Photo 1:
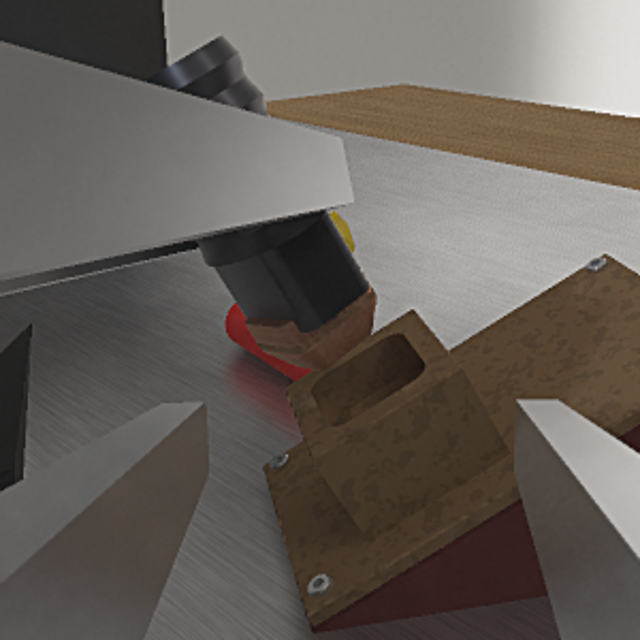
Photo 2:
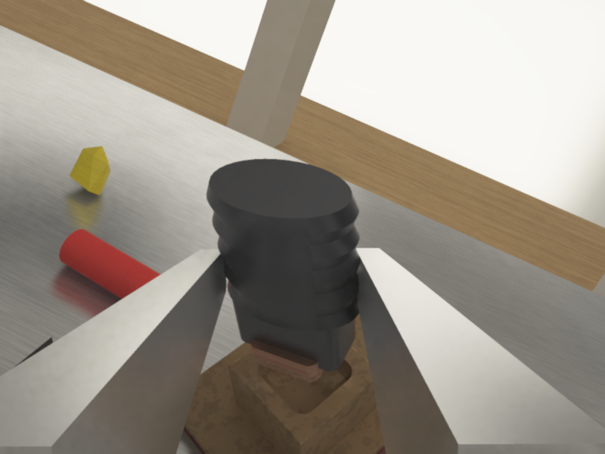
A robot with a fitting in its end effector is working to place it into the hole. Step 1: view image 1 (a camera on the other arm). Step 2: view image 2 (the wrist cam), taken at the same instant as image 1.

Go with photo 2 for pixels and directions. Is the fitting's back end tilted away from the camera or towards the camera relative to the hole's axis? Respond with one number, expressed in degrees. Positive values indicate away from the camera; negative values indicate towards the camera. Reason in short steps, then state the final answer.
If it were straight, the fitting would be seen about 32° from end-on
It's seen about 38° from end-on
Its back end leans 38 - 32 = 6° away from the camera, so its tip points towards the camera
Final answer: 6
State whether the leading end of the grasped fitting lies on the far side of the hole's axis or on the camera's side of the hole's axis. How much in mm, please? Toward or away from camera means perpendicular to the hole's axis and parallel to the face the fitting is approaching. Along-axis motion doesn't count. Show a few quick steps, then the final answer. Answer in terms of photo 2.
Photo 2: tip at [300, 358], hole at [304, 369]
Photo 1: tip at [333, 348], hole at [366, 378]
Let g be the gap along the axis, d the offset away from photo 2's camera, and s the offset to the right in photo 2
s ≈ -1.4 mm
In photo 2 it looks 3.8 mm out along the axis: 0.52 g + 0.86 d + 0.01 s = 3.8
In photo 1 it looks 9.7 mm out along the axis: 0.89 g + 0.35 d - 0.31 s = 9.7
Solving: g = 11.4 mm, d = -2.4 mm
Final answer: 2.4 mm to the camera's side
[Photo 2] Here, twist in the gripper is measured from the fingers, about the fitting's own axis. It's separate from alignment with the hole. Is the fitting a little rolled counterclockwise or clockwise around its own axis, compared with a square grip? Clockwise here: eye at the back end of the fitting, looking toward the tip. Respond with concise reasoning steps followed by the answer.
Across its tip, its midline runs from [279, 350] to [321, 365]
Square in the fingers, that would run from [277, 359] to [323, 356]
So it's rolled about 26° clockwise
Final answer: clockwise
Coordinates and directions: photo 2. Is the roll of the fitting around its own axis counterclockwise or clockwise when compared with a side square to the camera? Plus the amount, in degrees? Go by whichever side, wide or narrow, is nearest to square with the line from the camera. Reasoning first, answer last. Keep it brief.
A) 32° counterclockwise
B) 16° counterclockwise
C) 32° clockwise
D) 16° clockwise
Across its tip, its midline runs from [279, 350] to [321, 365]
Square to the camera, that would run from [277, 361] to [323, 354]
So it's rolled about 32° clockwise
Final answer: C
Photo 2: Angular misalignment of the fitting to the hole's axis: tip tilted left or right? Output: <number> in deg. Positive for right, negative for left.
4
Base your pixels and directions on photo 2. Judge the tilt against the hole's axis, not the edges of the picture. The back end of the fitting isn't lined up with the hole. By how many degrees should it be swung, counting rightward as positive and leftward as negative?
+4°
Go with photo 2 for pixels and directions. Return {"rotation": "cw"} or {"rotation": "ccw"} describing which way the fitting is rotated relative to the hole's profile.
{"rotation": "ccw"}
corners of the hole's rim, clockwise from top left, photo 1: [307, 385], [399, 328], [430, 370], [329, 433]
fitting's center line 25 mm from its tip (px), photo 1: [277, 257]
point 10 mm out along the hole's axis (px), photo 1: [345, 345]
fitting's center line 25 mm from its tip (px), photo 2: [293, 307]
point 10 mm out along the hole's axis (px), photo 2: [304, 353]
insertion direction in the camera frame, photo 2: [0.01, 0.71, 0.70]
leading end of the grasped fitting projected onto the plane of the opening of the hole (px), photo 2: [300, 375]
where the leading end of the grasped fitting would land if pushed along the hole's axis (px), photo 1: [357, 385]
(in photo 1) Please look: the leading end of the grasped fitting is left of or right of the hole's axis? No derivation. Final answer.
left
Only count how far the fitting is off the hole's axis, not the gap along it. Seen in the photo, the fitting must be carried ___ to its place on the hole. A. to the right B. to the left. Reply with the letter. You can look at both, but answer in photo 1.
A
